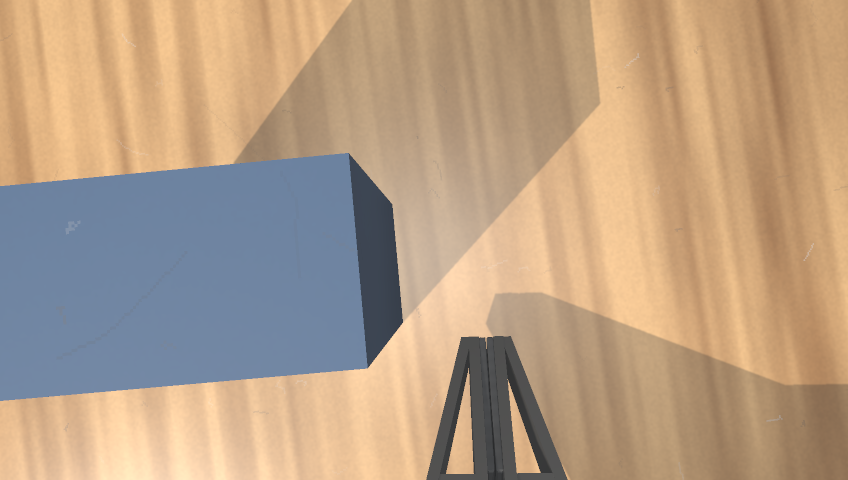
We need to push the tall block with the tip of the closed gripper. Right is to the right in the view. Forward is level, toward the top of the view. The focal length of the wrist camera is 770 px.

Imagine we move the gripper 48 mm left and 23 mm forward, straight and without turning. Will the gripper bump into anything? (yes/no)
yes

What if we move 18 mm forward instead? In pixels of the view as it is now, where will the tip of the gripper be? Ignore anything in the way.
(485, 241)
